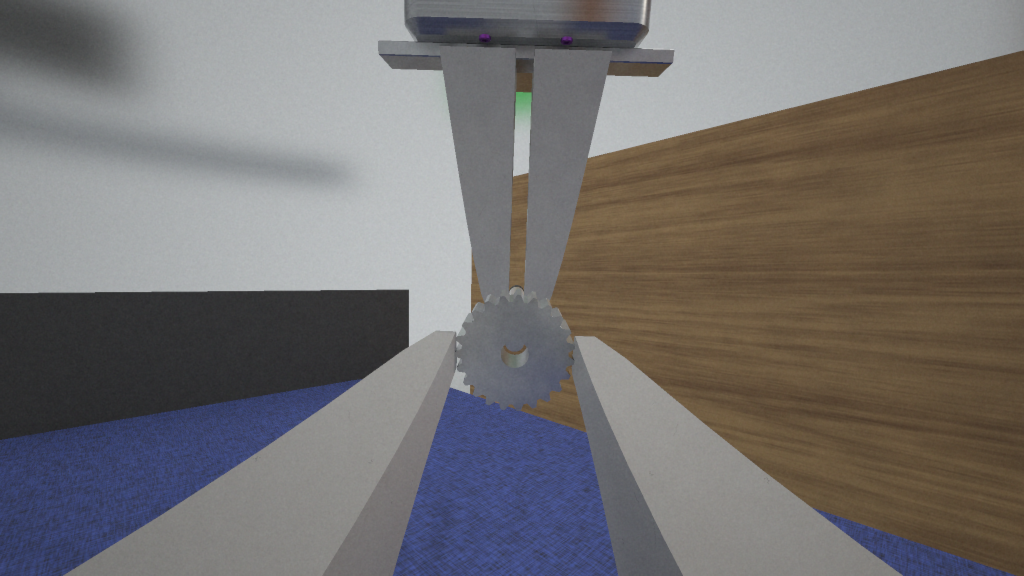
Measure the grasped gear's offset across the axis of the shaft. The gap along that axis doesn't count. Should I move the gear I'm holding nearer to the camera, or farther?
I should move it farther.
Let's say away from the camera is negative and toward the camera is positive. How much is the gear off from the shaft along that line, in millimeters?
+11.0 mm
